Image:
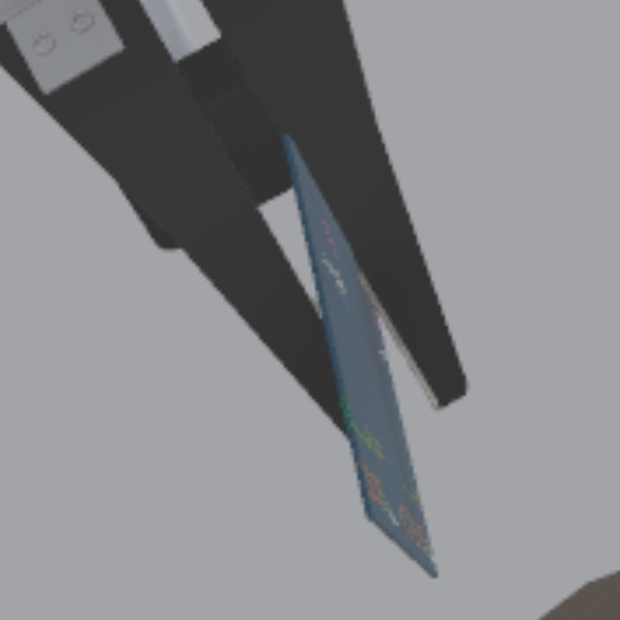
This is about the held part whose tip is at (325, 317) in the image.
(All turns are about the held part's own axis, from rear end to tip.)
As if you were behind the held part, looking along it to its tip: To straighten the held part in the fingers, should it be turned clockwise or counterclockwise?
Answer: Clockwise
